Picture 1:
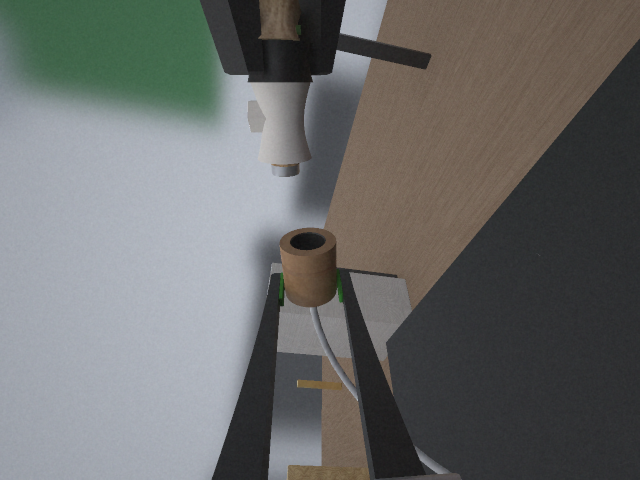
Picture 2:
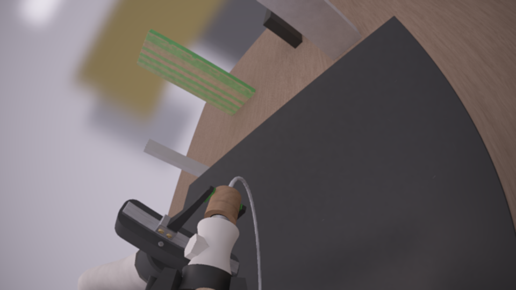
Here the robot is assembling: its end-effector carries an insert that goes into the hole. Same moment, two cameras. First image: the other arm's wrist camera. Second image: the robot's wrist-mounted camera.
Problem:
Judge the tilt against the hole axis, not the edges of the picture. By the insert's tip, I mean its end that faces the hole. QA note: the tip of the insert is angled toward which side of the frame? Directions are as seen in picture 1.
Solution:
Left
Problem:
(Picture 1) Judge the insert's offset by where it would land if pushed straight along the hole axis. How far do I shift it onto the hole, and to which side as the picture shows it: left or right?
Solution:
6.0 mm to the right
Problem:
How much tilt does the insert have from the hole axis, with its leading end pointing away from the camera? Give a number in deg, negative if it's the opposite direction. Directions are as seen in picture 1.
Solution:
-1.5
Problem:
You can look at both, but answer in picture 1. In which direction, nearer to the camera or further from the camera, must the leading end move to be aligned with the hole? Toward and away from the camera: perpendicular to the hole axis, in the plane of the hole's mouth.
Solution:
Nearer
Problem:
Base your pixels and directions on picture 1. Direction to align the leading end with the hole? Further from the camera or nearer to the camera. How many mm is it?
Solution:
Nearer, 21.6 mm
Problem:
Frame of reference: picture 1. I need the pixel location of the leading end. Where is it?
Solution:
(285, 173)
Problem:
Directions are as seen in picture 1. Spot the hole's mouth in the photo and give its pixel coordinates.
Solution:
(307, 240)
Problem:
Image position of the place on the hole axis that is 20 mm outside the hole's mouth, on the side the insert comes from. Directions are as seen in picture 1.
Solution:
(304, 187)
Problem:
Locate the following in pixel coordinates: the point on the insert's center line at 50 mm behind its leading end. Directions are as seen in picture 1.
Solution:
(276, 12)
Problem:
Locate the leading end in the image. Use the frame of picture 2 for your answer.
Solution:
(220, 221)
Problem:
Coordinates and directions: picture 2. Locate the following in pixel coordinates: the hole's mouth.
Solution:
(219, 220)
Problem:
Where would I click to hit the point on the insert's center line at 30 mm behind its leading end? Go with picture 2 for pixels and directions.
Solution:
(208, 274)
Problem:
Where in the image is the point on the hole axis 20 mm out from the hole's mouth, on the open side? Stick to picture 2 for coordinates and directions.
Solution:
(212, 246)
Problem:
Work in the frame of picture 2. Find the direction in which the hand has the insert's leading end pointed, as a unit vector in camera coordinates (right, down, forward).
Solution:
[0.05, -0.51, 0.86]
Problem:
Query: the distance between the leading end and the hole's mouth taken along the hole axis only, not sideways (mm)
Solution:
18.3 mm
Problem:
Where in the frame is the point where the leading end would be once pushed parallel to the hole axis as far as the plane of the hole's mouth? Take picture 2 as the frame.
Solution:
(227, 197)
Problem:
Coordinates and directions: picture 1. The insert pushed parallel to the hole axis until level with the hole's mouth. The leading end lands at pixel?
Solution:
(290, 216)
